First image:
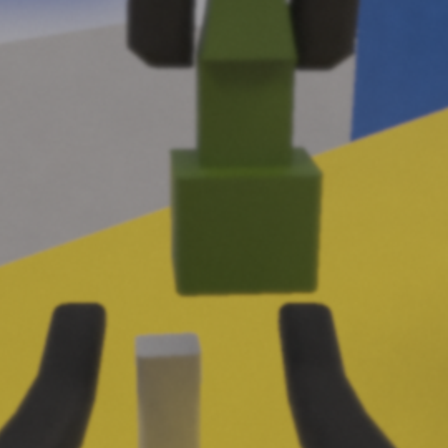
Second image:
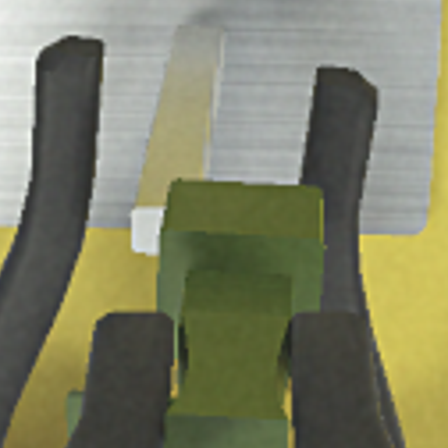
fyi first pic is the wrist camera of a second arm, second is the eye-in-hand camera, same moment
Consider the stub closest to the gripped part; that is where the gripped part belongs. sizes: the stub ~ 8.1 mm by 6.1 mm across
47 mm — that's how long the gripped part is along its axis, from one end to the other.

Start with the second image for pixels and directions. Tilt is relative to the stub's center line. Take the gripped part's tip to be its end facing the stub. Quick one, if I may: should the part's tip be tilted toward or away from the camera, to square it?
Toward
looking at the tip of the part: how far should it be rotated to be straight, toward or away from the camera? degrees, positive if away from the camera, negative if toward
-3.3°
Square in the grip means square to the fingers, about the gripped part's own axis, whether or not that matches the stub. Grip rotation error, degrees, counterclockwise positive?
-2.8°
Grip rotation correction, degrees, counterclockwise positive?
+2.8°
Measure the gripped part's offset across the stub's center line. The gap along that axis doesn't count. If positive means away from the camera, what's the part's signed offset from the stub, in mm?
-4.0 mm
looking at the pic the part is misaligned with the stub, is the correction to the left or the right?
to the left
